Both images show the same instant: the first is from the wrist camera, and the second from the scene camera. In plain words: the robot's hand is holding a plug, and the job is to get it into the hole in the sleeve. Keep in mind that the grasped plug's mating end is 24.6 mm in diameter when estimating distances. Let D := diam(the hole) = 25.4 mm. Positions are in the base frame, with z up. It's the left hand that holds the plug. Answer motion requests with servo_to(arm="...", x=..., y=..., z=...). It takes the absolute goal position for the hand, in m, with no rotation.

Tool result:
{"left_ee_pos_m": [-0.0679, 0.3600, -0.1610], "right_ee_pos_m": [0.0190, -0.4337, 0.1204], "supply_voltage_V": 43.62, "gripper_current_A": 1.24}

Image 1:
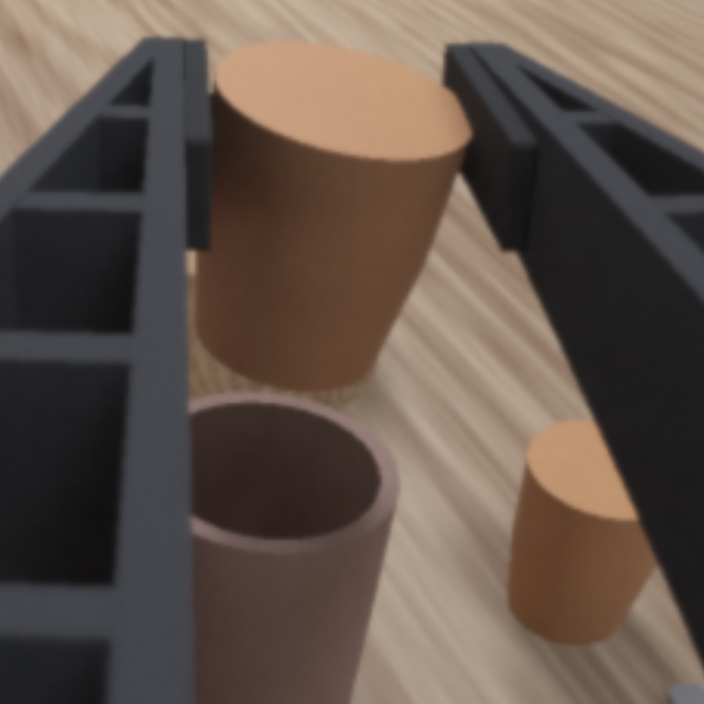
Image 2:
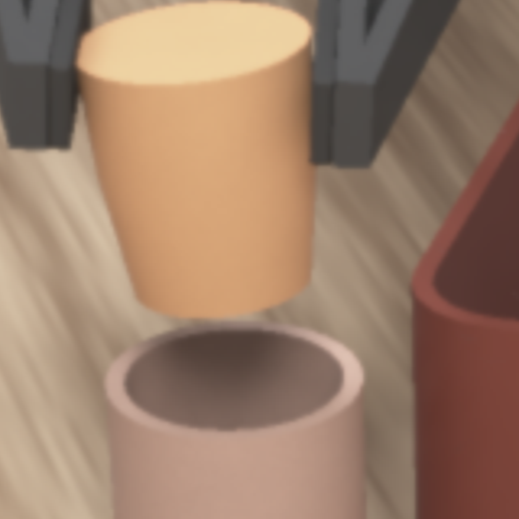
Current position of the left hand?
[-0.0679, 0.3600, -0.1610]
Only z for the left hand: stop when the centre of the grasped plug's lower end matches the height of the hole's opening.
servo_to(arm="left", x=-0.0679, y=0.3600, z=-0.1757)
